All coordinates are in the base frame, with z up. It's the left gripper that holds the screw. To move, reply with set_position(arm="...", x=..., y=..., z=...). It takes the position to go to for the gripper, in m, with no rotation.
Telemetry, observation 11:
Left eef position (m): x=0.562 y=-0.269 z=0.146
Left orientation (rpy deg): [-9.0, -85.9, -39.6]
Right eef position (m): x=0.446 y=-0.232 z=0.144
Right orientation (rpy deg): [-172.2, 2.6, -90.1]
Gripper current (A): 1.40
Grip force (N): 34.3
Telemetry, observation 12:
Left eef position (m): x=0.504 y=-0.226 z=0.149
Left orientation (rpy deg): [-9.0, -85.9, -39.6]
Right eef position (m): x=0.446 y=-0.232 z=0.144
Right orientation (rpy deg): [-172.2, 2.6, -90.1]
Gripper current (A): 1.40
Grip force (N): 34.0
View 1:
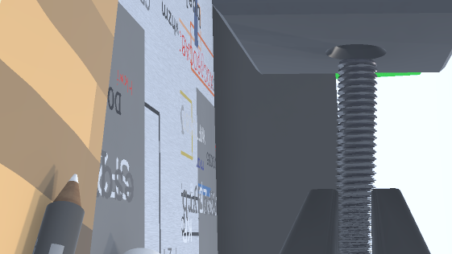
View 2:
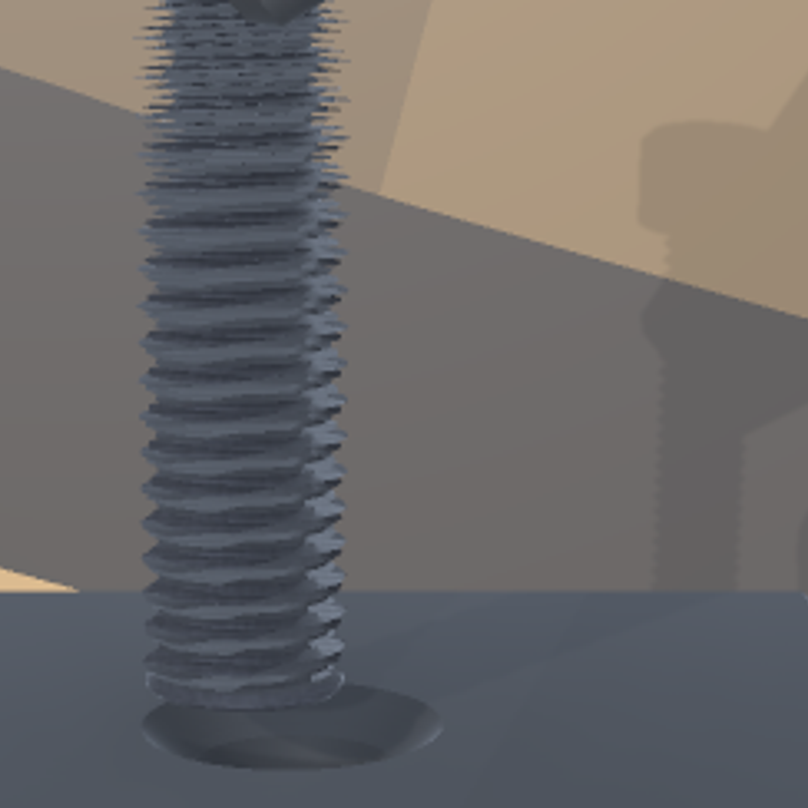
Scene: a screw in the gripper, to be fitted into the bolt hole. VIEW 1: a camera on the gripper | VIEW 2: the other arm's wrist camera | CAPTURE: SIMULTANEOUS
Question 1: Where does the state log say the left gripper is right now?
x=0.504 y=-0.226 z=0.149
